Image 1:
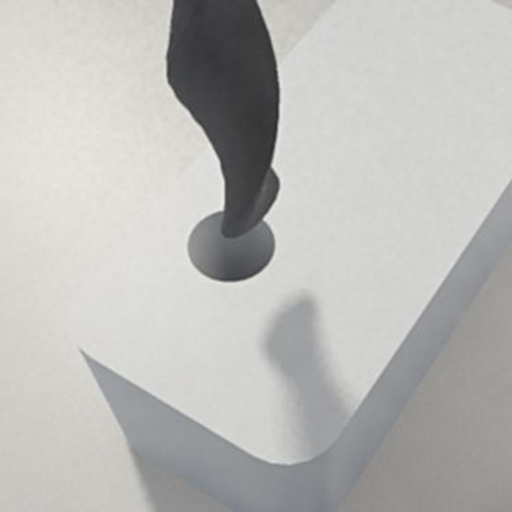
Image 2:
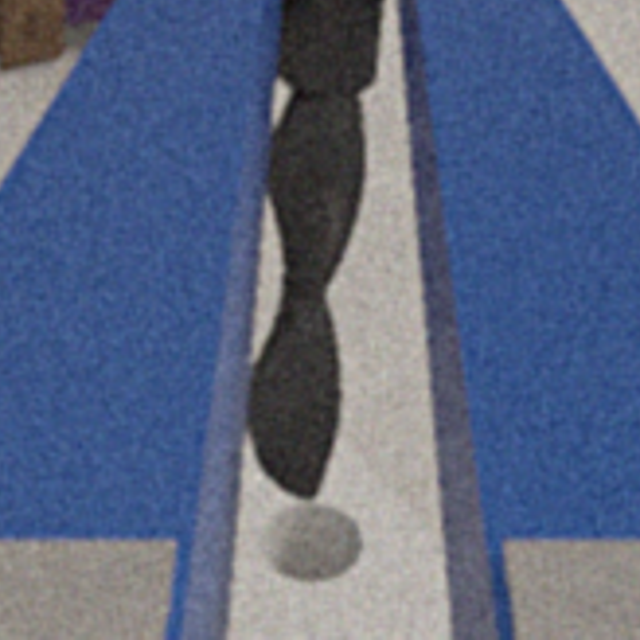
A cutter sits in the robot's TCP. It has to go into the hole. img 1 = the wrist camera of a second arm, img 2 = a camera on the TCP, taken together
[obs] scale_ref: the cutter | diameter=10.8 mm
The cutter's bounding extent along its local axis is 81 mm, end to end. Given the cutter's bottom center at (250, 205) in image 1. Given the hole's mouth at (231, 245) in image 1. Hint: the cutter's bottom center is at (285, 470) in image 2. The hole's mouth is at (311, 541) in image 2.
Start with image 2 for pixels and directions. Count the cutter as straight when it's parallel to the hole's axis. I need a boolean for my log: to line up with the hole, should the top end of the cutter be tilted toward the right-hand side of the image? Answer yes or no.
no
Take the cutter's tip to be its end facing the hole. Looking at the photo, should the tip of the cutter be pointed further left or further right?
It should be pointed further right.
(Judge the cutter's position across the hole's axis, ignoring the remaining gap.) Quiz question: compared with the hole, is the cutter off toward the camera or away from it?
Toward it
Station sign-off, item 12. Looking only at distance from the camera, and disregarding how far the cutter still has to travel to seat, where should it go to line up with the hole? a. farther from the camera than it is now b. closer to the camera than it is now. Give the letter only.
a
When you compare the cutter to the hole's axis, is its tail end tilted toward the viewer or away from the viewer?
Away
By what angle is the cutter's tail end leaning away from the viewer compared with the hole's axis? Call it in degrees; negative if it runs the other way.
3
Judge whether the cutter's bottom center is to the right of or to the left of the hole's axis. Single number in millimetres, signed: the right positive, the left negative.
-3.2
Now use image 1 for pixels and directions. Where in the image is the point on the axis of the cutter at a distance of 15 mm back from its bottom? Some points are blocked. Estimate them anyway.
(230, 110)
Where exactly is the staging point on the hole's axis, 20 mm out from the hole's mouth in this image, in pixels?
(214, 138)
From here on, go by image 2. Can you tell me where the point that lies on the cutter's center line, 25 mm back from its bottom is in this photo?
(306, 256)
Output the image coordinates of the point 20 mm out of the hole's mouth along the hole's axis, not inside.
(318, 384)
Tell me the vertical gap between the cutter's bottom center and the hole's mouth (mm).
11.0
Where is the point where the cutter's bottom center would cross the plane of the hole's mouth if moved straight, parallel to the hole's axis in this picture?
(281, 556)
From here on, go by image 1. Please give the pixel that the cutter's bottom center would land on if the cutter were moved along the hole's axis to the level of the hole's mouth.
(256, 258)
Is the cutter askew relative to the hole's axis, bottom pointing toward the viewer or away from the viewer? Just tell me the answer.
Toward
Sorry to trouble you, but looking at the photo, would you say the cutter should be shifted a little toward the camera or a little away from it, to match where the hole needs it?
away
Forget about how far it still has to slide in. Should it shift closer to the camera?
No
